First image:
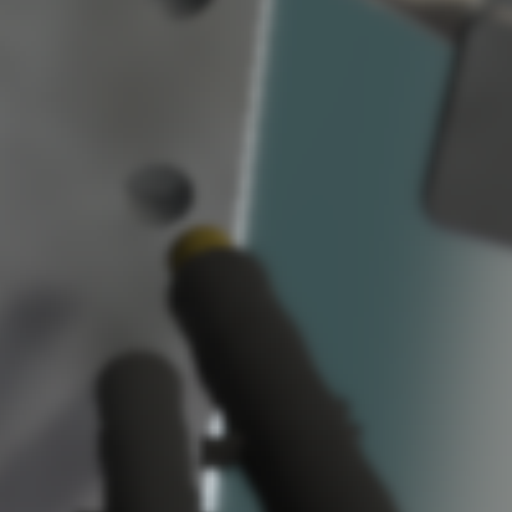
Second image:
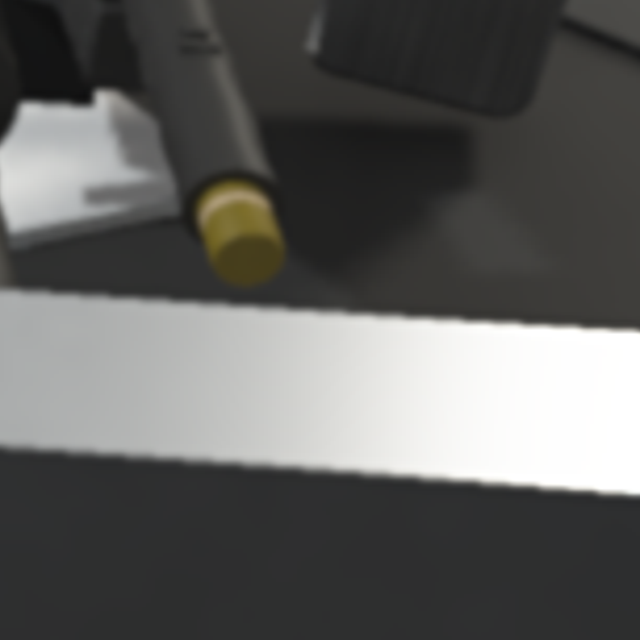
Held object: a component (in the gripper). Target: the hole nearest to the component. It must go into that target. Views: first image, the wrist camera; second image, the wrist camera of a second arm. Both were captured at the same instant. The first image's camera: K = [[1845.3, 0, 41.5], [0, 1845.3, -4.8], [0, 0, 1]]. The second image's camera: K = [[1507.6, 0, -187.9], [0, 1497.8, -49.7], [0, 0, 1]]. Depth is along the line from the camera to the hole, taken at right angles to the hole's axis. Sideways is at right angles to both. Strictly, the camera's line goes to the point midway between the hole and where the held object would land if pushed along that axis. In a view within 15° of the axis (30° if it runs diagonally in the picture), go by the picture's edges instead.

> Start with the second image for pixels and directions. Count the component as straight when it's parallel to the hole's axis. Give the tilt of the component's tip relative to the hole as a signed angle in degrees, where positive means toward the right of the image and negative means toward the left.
-4°
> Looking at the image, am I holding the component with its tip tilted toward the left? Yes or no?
Yes
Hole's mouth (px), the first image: (158, 195)
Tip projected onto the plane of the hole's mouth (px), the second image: (302, 377)
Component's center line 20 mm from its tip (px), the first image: (271, 398)
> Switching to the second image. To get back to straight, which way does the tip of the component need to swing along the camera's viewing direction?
Toward the camera
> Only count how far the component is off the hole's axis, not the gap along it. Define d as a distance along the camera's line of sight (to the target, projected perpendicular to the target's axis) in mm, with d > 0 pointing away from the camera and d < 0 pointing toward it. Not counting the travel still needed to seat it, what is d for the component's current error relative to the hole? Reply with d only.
-0.7
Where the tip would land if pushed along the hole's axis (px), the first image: (185, 173)
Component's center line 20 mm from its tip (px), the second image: (198, 104)
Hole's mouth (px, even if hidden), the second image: (262, 401)
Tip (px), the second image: (248, 260)
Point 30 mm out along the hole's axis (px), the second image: (171, 177)
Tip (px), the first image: (199, 254)
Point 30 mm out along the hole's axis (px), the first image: (186, 391)
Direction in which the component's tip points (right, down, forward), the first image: [-0.16, -0.36, 0.92]
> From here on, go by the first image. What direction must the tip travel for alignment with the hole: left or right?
Left
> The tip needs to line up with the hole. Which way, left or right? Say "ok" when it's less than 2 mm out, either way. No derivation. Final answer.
Left
